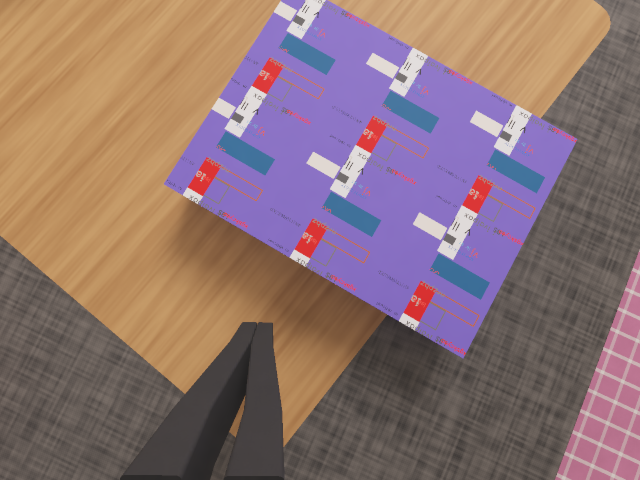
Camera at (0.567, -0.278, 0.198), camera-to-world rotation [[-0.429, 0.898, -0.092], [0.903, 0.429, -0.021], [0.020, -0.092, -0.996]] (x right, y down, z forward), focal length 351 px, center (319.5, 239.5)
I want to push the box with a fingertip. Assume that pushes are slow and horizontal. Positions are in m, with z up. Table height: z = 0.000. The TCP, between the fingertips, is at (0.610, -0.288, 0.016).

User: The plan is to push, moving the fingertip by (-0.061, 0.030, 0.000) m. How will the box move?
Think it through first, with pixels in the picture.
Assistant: The push goes from (257, 341) to (362, 257).
In the picture, it goes mostly right.
The center of mass is at (368, 171).
The push's line passes below the center of mass.
Pushing right, below the center of mass, turns it counterclockwise.
Answer: It slides, and turns counterclockwise by about 15° (seen from above).
